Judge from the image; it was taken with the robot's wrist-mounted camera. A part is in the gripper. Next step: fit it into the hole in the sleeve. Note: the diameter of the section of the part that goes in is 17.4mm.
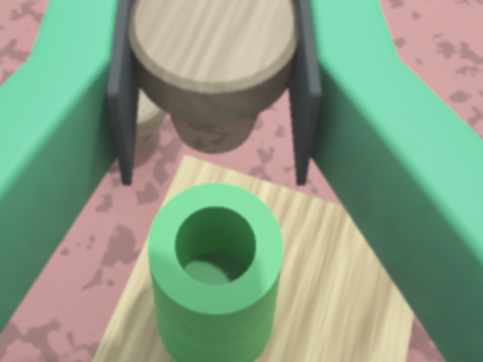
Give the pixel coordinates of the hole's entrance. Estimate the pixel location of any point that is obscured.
(215, 244)
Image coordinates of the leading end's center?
(214, 118)
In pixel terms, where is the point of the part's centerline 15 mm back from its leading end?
(214, 61)
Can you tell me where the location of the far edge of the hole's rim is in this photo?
(215, 206)
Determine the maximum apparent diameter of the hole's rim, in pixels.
82
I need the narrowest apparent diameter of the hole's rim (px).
79
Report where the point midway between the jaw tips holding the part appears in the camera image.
(214, 6)
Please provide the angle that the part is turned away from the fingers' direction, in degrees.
90
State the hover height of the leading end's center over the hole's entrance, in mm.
56.6
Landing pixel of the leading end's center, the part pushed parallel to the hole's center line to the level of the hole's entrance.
(214, 266)
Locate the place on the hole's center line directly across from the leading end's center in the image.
(216, 92)
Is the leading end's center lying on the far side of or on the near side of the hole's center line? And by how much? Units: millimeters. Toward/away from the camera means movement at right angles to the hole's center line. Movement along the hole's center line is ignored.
5.1 mm to the near side
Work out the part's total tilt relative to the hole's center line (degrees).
0
